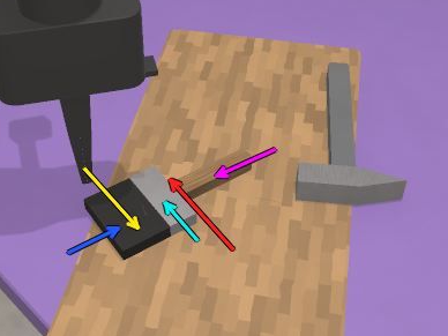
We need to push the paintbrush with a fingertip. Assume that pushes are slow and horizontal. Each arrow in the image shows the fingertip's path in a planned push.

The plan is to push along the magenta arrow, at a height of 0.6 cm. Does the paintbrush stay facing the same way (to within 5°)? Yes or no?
Yes
